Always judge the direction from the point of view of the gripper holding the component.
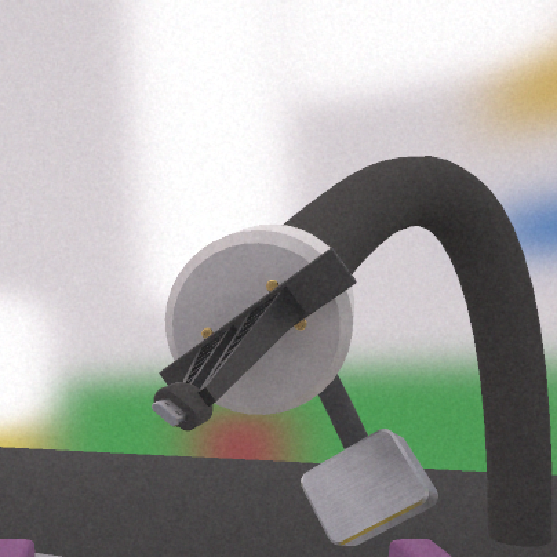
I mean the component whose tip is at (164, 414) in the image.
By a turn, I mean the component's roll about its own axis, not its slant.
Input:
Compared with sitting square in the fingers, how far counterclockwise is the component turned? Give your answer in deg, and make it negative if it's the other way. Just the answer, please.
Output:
-19
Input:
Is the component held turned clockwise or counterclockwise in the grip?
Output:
Clockwise
